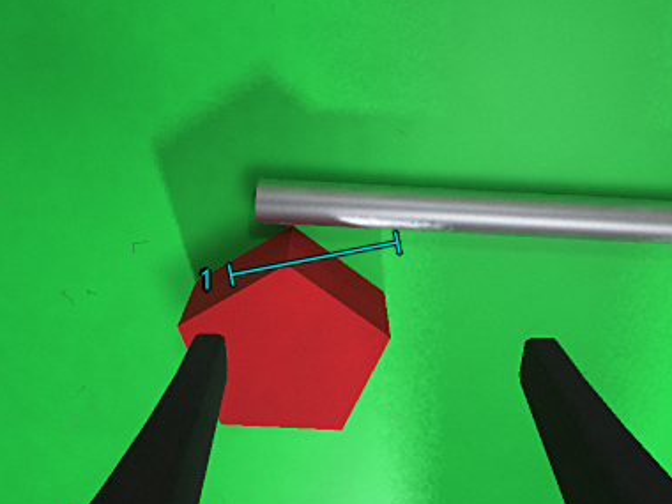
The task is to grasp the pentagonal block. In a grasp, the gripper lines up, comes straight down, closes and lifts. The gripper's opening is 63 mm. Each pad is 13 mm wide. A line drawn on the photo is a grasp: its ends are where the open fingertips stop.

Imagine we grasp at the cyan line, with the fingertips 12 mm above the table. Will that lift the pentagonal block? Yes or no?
No
